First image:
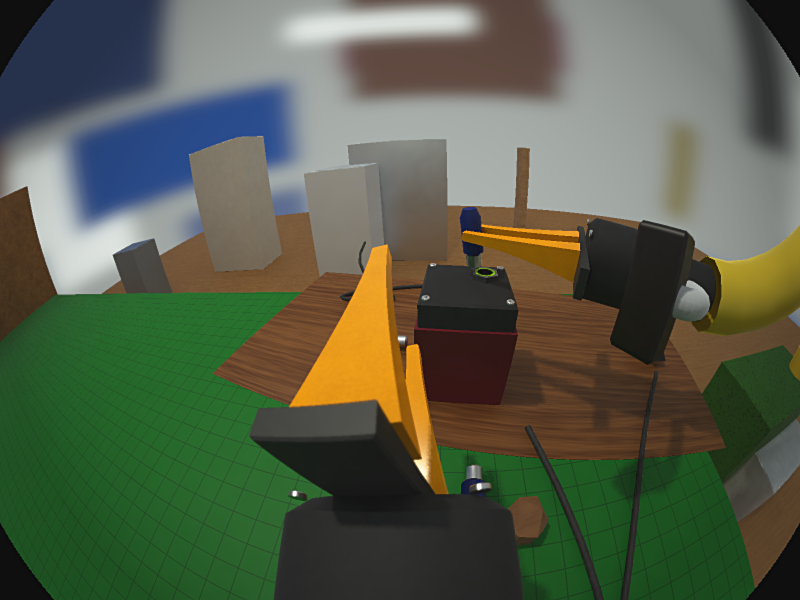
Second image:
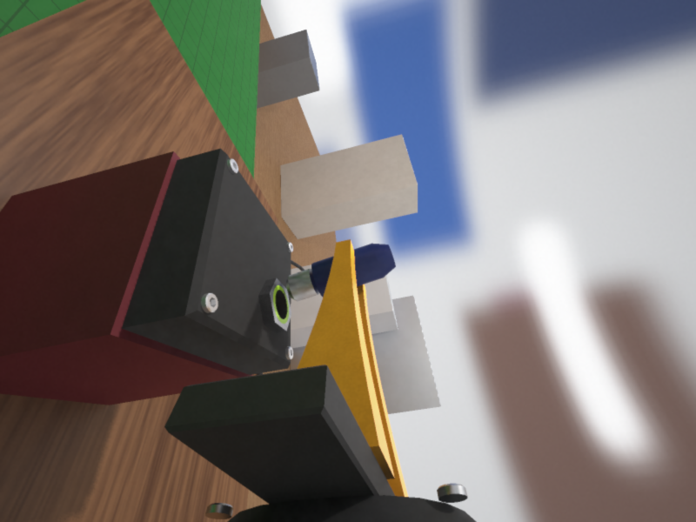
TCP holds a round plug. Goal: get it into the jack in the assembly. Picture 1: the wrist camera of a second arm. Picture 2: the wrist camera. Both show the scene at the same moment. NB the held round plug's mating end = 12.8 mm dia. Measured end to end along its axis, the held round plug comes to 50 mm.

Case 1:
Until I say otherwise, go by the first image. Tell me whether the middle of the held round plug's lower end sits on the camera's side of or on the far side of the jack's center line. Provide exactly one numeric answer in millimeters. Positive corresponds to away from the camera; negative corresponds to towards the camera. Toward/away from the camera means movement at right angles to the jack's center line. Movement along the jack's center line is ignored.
3.1
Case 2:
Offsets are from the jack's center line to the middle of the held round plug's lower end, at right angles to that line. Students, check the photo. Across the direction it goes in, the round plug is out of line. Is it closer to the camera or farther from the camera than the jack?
Farther
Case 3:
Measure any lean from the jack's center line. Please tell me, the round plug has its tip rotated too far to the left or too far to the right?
Too far to the right.
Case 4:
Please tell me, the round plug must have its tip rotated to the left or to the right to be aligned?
To the left.
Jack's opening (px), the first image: [485, 271]
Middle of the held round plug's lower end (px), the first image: [474, 266]
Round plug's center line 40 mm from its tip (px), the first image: [470, 220]
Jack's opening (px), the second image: [281, 304]
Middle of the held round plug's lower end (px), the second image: [290, 289]
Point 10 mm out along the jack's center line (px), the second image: [303, 300]
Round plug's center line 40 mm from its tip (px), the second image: [371, 262]
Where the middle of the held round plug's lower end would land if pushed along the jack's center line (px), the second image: [285, 290]
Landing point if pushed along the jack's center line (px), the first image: [474, 269]
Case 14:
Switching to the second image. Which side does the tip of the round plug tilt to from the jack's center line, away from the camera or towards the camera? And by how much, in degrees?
Towards, 3°
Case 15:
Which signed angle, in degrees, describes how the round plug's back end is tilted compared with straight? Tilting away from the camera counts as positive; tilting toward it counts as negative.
+3°
